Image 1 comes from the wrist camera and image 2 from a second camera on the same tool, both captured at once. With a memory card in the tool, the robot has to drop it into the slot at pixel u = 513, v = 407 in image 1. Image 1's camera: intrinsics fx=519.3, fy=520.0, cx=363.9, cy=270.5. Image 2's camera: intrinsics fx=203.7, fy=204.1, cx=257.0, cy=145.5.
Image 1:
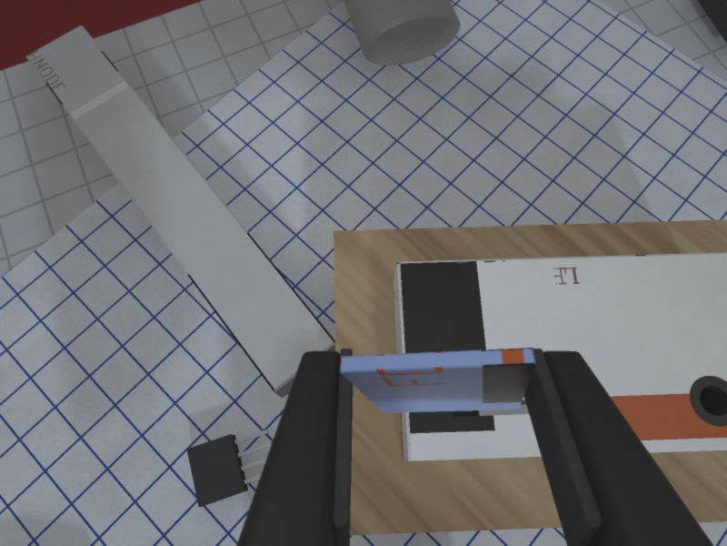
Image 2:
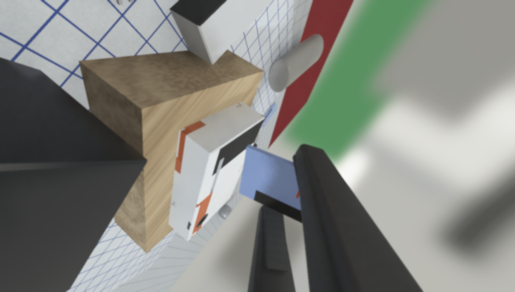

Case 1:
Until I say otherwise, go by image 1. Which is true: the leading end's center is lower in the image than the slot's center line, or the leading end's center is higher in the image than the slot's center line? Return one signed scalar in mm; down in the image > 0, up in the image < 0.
0.5

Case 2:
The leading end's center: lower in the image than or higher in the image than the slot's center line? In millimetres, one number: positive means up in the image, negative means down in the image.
-0.5

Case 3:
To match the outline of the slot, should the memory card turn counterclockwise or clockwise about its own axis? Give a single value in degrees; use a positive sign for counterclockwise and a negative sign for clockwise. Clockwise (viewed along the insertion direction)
2

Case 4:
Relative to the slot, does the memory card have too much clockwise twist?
Yes.

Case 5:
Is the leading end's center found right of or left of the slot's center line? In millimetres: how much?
left, 14.5 mm

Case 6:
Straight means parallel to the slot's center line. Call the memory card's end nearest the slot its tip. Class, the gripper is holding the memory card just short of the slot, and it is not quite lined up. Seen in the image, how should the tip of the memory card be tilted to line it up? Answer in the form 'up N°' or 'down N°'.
up 5°

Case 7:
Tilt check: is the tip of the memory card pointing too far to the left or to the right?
right

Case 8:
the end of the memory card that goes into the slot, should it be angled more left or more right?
left

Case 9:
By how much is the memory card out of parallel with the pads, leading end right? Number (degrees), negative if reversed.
12
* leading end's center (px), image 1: (448, 405)
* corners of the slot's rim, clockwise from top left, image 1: (450, 402), (574, 398), (576, 412), (452, 416)
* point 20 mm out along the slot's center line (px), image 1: (547, 397)
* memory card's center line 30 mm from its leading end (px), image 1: (435, 364)
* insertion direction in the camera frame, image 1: [0.00, 0.33, 0.94]
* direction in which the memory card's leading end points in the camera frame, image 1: [0.20, 0.41, 0.89]
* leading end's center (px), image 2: (243, 170)
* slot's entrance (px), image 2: (216, 177)
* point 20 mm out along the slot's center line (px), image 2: (251, 204)
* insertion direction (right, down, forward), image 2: [-0.80, -0.56, 0.22]
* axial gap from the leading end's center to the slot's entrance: 10.5 mm
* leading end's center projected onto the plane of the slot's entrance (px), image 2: (223, 155)
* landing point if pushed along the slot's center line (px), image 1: (440, 409)
